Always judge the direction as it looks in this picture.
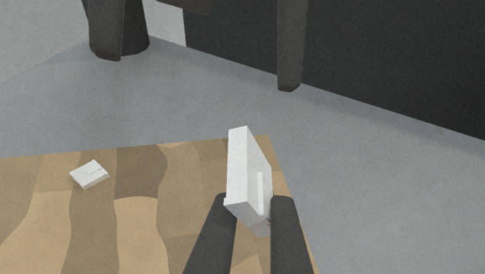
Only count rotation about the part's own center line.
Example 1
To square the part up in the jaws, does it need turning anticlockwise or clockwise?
Clockwise

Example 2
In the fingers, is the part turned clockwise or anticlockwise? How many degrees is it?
Anticlockwise, 21 degrees
